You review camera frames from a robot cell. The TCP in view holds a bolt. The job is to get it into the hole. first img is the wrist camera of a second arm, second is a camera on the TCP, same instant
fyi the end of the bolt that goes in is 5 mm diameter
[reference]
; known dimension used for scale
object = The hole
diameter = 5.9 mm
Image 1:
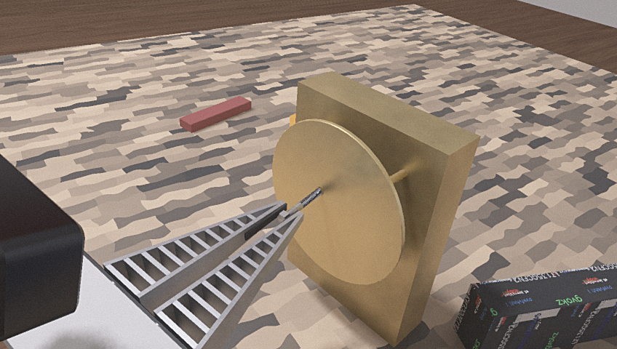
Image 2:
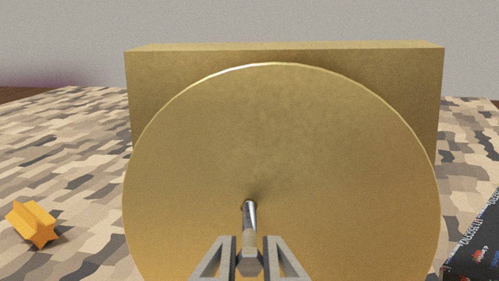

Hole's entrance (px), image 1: [319, 191]
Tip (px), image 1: [319, 191]
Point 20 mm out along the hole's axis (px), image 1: [297, 202]
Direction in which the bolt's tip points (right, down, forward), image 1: [0.64, -0.45, 0.62]
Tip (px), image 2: [249, 206]
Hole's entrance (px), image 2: [249, 206]
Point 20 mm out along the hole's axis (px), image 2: [242, 232]
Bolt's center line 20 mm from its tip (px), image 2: [249, 235]
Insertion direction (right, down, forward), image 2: [0.12, -0.28, 0.95]
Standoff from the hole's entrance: 0.05 cm
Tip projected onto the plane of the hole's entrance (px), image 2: [249, 205]
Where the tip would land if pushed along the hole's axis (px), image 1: [319, 190]
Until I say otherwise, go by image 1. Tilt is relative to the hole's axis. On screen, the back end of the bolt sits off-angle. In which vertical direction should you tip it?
Up
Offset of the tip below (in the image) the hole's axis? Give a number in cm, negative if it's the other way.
-0.03
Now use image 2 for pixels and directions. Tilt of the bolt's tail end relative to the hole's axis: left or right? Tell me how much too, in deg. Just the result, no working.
7° right
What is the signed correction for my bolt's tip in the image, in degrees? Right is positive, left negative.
7°
